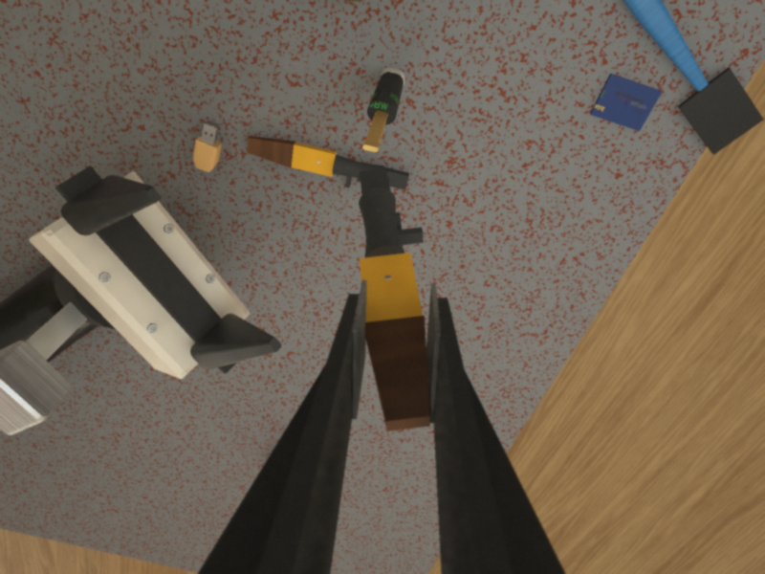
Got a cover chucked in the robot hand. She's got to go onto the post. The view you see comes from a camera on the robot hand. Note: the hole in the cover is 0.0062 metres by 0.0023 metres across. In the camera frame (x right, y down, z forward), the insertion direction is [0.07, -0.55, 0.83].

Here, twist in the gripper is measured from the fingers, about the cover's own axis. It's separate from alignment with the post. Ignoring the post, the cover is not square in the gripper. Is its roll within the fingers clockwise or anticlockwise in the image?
Anticlockwise

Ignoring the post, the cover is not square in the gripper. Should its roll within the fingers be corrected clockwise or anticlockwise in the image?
Clockwise

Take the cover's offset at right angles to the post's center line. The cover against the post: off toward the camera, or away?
away

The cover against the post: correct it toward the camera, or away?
toward the camera
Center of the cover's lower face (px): [373, 176]
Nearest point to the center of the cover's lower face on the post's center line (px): [365, 164]

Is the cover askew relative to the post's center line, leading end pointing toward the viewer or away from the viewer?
Toward

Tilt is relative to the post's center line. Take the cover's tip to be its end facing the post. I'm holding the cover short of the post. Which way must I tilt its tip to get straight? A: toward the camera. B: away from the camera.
B
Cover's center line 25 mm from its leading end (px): [379, 217]
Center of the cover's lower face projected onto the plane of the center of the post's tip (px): [378, 160]
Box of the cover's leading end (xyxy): [359, 168, 387, 185]

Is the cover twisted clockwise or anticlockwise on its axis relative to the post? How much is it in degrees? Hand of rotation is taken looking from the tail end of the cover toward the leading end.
16.7° anticlockwise

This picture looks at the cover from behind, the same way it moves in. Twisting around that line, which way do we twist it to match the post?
Clockwise.
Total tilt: 13.8°
